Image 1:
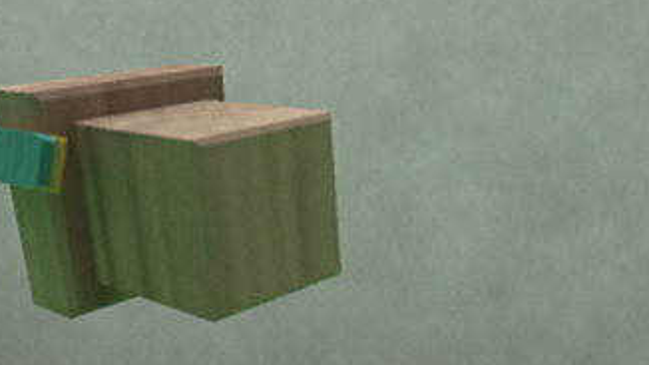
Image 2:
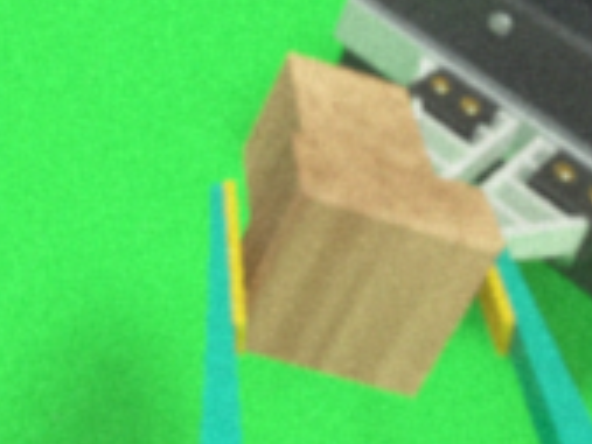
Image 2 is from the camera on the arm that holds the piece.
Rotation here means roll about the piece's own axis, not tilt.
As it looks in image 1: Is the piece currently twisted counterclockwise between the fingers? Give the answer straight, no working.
yes
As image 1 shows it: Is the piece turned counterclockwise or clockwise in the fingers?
counterclockwise
